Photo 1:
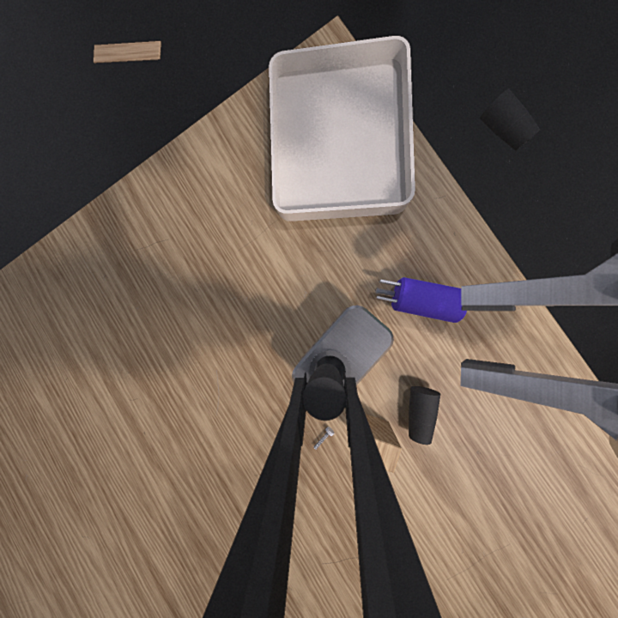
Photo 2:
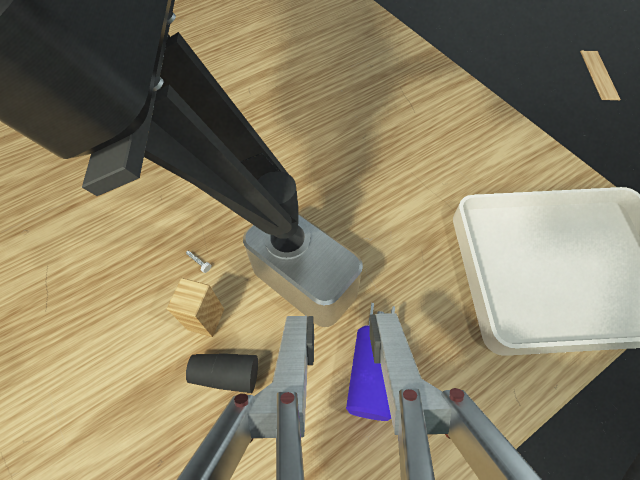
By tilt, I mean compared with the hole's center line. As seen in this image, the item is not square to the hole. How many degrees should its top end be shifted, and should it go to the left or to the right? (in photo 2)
2 degrees, to the right

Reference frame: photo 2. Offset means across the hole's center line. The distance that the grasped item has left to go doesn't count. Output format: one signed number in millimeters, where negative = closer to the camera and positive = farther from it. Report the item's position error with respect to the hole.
2.0
